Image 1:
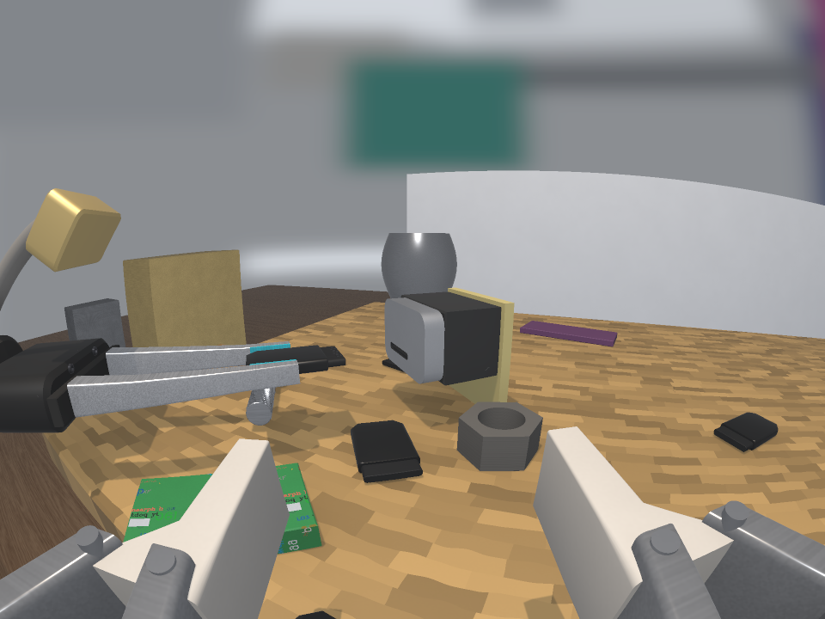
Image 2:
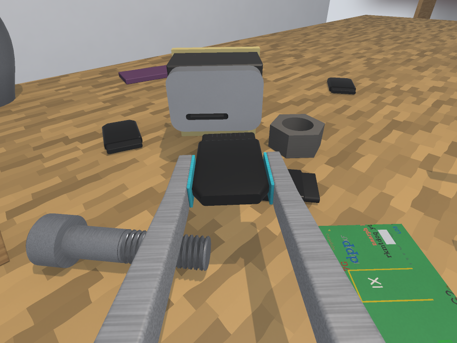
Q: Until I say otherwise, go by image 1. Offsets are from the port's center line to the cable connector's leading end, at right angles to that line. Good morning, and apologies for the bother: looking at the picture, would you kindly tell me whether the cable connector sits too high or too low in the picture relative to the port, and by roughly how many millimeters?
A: Too high, by 1.6 mm

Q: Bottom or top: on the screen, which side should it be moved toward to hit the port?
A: bottom

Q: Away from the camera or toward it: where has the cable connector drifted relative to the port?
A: Toward it

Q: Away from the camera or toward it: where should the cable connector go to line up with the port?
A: Away from it

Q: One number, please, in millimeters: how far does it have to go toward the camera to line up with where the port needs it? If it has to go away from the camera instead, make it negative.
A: -14.9 mm
